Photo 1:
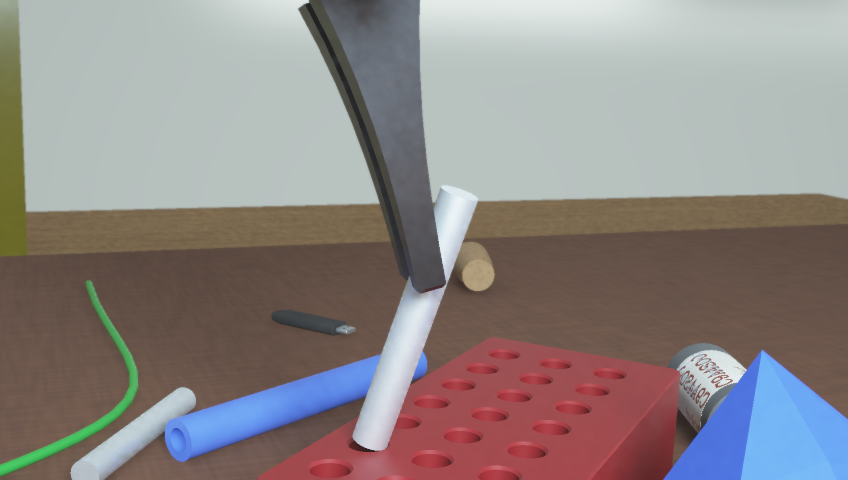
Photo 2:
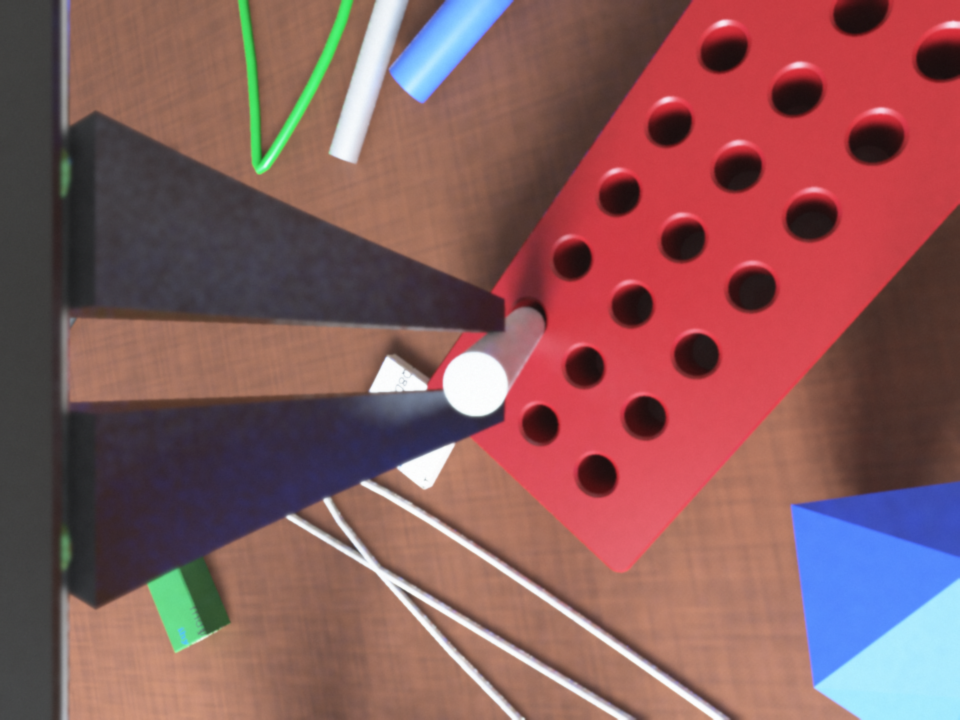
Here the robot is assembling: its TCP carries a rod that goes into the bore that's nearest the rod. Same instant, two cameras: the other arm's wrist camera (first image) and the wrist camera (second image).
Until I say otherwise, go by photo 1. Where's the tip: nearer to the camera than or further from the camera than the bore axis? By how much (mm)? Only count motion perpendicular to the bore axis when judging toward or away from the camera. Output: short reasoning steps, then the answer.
Photo 1: tip at (369, 440), bore at (368, 443)
Photo 2: tip at (525, 326), bore at (527, 319)
Let g be the gap along the axis, d the offset away from photo 1's camera, and s the offset to the right in photo 1
s ≈ 0.5 mm
In photo 1 it looks 0.8 mm out along the axis: 0.92 g + 0.38 d = 0.8
In photo 2 it looks 1.9 mm across the axis (down is positive): -0.99 d + 0.11 s = 1.9
Solving: g = 1.6 mm, d = -1.9 mm
Answer: Nearer, 1.9 mm

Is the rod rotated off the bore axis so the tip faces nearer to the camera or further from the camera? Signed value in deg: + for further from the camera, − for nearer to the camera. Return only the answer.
5

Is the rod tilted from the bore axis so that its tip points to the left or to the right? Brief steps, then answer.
Tip at (369, 440)
50 mm back along its center line: (428, 280)
If it were straight, that would be at (375, 266)
The difference has a component of 52.8 px to the right
At about 3.7 px/mm, that's 52.8 / 3.7 = 14.3 mm
Its rear end leans asin(14.3 / 50) = 17° that way, so its tip points to the left
Answer: Left
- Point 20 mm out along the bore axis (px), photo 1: (370, 375)
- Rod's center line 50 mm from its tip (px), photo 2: (498, 357)
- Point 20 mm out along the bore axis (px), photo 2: (496, 318)
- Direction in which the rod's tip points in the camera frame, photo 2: [0.17, -0.17, 0.97]
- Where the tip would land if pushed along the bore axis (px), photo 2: (527, 326)
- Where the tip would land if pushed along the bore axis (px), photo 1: (369, 446)
